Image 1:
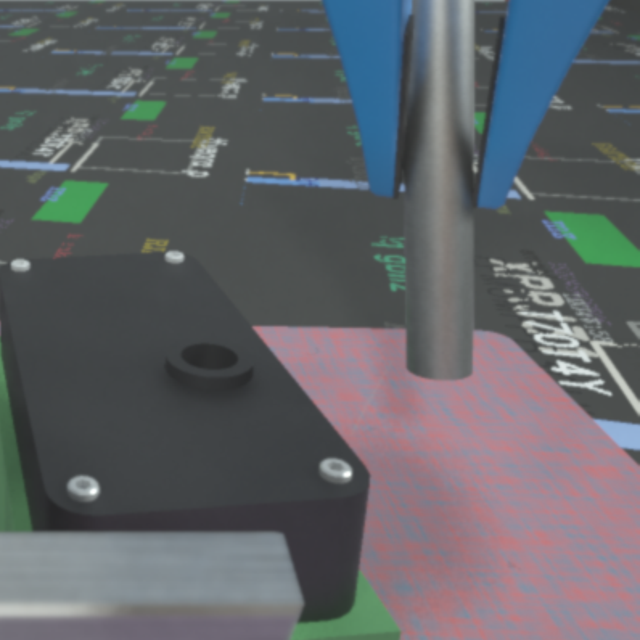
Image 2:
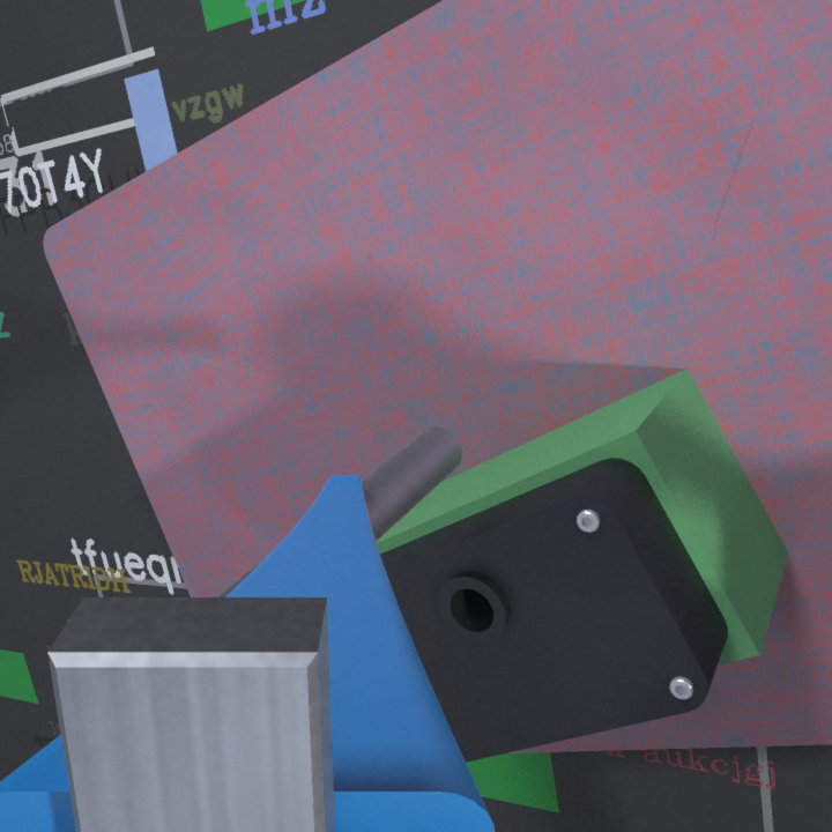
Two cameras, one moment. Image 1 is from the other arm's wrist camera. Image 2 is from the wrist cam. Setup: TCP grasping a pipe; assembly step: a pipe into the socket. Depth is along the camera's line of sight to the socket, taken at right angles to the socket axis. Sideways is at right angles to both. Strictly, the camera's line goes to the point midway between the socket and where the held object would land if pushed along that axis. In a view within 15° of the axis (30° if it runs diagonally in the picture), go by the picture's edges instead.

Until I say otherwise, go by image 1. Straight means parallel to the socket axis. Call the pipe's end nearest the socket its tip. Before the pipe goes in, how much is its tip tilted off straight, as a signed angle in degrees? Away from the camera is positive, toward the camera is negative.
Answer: -5.0°
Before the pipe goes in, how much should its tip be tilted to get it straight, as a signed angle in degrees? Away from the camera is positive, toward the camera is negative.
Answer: +5.0°
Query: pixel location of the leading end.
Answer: [439, 368]
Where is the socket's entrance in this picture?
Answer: [209, 356]
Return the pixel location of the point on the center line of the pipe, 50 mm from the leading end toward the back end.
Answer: [437, 73]
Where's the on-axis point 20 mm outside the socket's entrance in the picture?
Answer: [215, 255]
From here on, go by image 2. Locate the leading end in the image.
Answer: [439, 449]
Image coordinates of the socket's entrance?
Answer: [471, 610]
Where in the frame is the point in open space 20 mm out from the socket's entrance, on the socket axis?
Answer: [429, 659]
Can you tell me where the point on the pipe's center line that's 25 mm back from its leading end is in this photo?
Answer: [370, 508]
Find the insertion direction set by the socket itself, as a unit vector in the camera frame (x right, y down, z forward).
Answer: [0.47, -0.30, 0.83]
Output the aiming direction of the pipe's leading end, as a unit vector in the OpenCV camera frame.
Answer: [0.53, -0.40, 0.75]
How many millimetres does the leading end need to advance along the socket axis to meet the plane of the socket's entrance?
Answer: 3.3 mm
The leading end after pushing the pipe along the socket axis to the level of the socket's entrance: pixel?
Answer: [447, 443]
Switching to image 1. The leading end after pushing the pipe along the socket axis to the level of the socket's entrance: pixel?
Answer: [436, 386]
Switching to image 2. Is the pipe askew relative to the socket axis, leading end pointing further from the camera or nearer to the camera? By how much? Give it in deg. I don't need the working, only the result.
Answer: nearer, 8.2°
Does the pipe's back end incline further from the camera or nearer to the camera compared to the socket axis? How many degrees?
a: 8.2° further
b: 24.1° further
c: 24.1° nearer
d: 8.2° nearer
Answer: a
